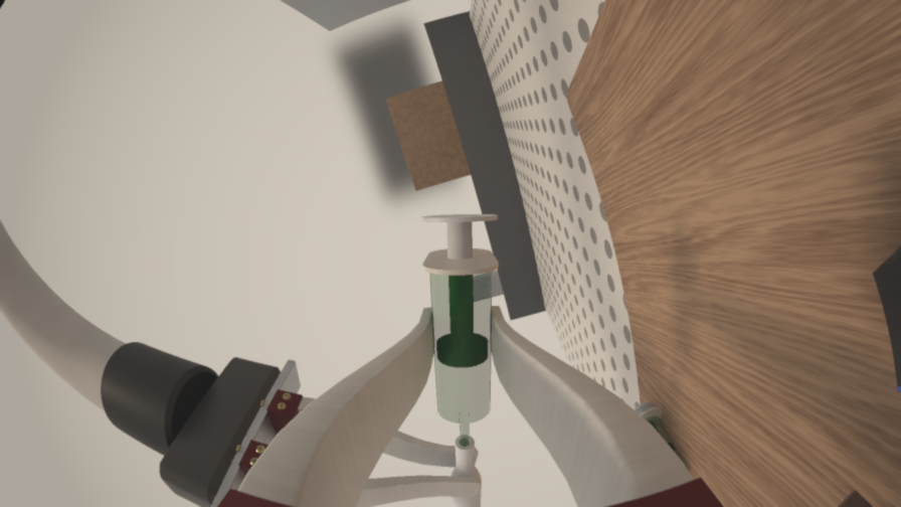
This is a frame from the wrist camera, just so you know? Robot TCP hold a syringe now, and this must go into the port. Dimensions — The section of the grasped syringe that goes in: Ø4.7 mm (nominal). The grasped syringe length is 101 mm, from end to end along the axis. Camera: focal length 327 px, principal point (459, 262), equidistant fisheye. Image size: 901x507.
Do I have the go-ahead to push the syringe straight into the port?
Not yet. Swing the syringe's back end 12° toward the camera, pivoting on its tip. Shift the syringe 0.0017 m away from the camera. Then push it straight in.
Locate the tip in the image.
(464, 443)
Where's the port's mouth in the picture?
(464, 442)
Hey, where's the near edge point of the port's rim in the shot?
(464, 446)
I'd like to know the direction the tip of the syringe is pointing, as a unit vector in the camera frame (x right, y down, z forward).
[0.02, 0.98, 0.18]
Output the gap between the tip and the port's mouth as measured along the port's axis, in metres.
0.0012 m
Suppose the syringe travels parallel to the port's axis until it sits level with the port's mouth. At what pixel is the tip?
(464, 445)
